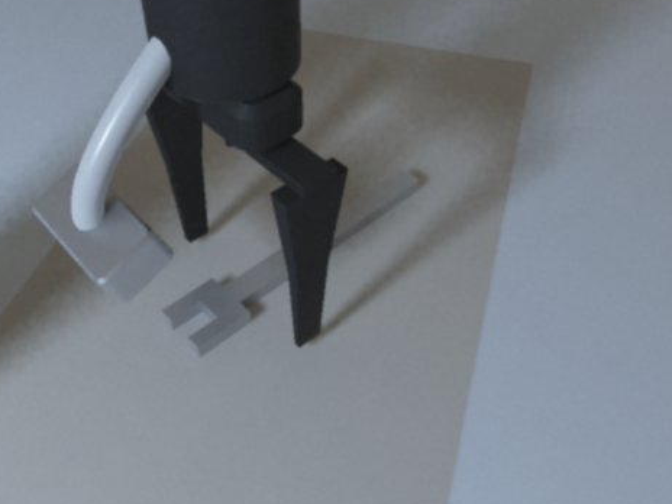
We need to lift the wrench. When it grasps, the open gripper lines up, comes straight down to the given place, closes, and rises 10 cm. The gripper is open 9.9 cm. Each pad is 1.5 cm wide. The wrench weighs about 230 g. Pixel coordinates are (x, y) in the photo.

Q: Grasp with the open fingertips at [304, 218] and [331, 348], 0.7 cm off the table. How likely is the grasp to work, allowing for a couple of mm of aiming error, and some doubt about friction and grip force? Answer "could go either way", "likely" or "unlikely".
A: could go either way
